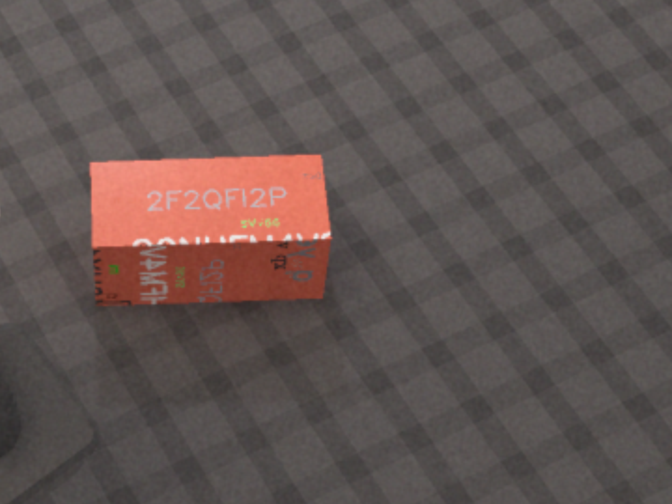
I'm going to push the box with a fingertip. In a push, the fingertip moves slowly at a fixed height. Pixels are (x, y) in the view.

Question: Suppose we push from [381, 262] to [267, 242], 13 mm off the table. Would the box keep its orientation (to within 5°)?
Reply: Yes.
